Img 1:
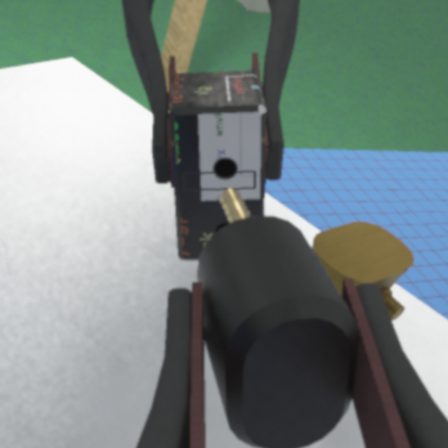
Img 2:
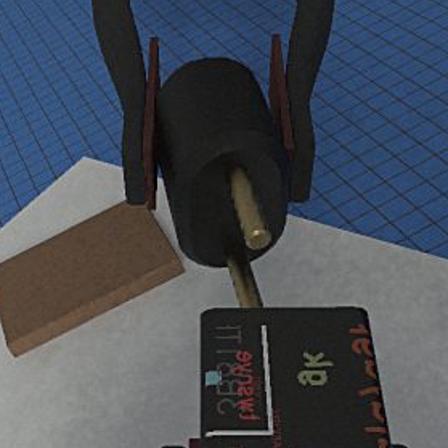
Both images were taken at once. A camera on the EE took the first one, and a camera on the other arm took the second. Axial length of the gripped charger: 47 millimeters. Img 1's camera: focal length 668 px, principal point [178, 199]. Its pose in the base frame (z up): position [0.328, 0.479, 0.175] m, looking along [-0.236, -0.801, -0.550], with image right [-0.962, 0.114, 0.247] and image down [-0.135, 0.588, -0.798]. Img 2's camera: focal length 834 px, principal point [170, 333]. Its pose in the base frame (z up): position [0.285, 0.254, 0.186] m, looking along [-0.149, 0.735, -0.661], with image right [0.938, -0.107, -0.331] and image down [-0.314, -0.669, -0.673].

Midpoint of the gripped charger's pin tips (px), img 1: [230, 233]
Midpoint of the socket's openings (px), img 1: [225, 201]
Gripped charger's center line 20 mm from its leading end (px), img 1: [252, 287]
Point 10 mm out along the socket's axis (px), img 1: [227, 222]
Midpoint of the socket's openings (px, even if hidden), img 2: [263, 409]
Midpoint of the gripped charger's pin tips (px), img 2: [257, 281]
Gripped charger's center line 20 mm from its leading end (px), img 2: [233, 207]
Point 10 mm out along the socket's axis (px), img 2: [260, 360]
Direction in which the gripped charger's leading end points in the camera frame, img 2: [0.16, 0.75, -0.65]
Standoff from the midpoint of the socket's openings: 23 mm
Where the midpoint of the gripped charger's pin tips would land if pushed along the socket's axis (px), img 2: [264, 389]
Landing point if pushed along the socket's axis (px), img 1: [226, 183]

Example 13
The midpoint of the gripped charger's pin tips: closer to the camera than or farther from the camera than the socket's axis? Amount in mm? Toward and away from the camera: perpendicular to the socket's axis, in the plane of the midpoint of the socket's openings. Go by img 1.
5 mm closer

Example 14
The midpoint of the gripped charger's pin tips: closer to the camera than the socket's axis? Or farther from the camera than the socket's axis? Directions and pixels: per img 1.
Closer

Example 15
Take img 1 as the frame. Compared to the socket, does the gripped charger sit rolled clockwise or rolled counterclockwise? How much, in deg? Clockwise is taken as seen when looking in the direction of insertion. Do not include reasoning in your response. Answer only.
0 degrees

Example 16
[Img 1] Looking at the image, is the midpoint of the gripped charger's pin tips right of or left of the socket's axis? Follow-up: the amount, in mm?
0 mm

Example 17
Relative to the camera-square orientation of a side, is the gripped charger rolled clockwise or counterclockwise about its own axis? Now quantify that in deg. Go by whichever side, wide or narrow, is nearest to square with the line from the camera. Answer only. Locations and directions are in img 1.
19 degrees clockwise

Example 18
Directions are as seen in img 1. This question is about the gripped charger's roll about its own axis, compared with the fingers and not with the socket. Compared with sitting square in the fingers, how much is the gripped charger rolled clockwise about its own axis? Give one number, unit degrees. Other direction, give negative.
0
